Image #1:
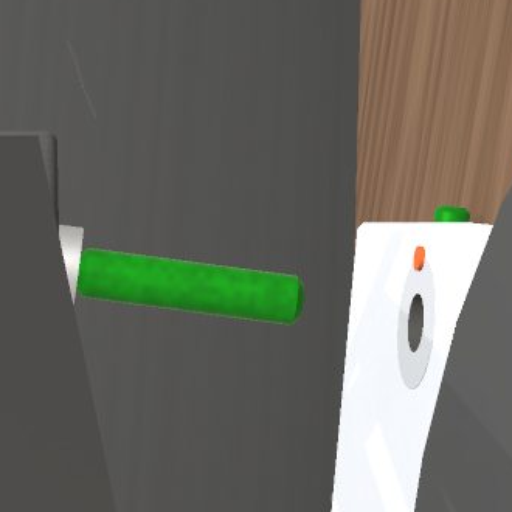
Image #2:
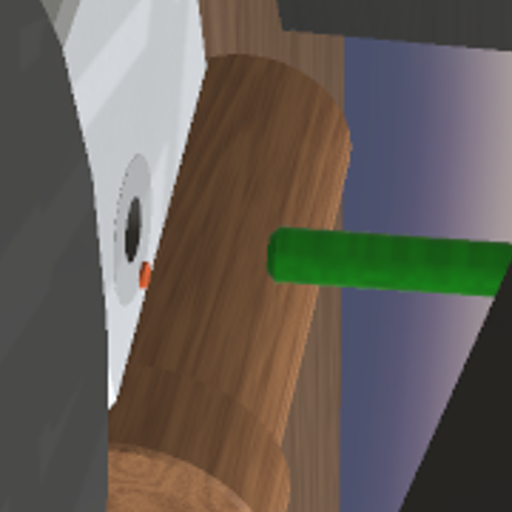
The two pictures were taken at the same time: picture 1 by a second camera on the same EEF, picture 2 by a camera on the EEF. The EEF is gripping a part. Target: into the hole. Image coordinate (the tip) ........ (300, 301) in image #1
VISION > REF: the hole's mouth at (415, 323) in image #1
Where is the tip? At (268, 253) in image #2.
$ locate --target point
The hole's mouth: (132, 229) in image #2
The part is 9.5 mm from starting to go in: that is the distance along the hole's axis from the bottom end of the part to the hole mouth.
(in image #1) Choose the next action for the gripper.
Swing the part's tail end 2° toward the bottom of the picture and 3° to the near side, pivoting on its tip. Shift the part 0.8 mm toward the bottom of the picture. Then slide it straight in.
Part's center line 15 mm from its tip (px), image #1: (115, 276)
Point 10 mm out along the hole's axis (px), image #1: (293, 311)
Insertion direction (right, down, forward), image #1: [0.99, 0.10, 0.03]
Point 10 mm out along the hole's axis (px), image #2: (276, 242)
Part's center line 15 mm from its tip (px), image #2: (481, 268)
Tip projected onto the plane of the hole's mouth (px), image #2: (133, 241)
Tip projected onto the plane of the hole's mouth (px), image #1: (418, 312)
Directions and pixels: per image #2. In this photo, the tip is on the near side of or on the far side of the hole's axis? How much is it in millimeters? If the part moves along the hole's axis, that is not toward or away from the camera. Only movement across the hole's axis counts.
Far side, 0.4 mm
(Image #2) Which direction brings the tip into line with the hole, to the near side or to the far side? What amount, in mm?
Near side, 0.4 mm
